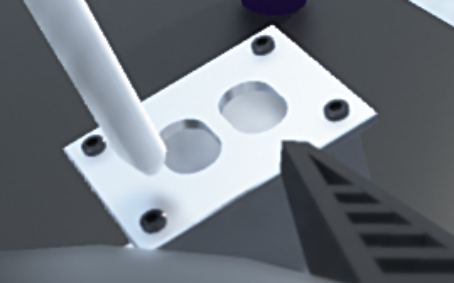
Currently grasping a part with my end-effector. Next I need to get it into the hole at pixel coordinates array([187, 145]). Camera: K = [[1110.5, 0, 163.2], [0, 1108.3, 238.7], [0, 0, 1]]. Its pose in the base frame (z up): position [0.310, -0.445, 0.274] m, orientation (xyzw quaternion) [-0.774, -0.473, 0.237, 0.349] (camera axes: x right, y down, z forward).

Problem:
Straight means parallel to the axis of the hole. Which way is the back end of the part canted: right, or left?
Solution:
It's canted left.
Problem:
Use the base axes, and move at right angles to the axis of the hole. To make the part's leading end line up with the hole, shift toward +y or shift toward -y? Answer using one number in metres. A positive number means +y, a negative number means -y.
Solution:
0.0094
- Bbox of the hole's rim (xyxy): [153, 118, 221, 174]
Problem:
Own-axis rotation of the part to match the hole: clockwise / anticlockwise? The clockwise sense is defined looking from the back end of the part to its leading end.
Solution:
Clockwise
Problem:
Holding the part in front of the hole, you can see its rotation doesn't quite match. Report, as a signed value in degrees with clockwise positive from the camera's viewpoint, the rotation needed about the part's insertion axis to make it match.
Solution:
+11 degrees
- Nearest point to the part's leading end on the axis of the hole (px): x=178, y=125
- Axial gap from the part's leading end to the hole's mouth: 0.0058 m
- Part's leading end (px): x=148, y=164
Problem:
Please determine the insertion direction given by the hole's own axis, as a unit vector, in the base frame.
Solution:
[0.00, 0.29, -0.96]
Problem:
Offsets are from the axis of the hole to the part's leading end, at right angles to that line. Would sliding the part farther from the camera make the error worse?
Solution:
No
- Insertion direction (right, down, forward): [0.30, 0.64, 0.71]
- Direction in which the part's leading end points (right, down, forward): [0.36, 0.60, 0.72]
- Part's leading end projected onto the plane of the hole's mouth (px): x=157, y=184
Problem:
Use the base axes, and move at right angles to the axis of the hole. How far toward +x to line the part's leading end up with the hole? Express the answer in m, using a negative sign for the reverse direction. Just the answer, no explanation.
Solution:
-0.0053
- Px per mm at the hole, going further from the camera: 3.3
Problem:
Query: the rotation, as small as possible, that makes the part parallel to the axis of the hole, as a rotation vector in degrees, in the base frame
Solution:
[-5, 0, 0]
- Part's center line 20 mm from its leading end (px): x=107, y=92
